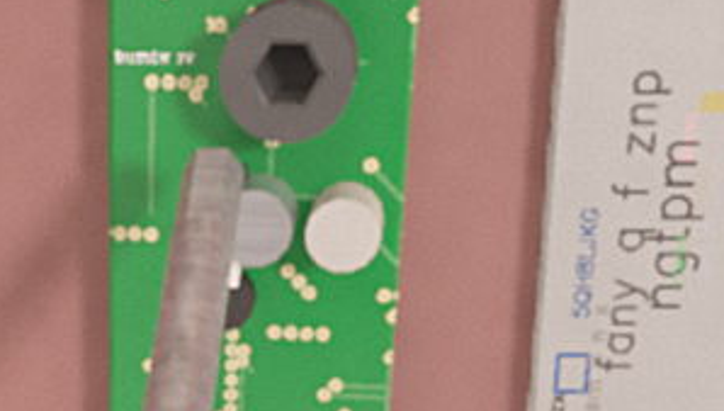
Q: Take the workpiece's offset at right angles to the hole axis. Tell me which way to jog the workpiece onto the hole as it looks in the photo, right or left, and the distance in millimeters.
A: Right, 5.9 millimeters

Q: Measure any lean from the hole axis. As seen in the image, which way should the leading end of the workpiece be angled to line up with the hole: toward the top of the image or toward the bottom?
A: bottom

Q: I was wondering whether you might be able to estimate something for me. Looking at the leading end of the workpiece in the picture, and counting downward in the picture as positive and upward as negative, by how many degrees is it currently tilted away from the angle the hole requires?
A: -28.1°

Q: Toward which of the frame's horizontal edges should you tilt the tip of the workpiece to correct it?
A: Toward the bottom edge

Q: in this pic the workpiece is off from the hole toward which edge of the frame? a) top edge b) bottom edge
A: b

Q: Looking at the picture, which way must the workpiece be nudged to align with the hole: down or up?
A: Up

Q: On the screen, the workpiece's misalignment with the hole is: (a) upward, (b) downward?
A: (b) downward
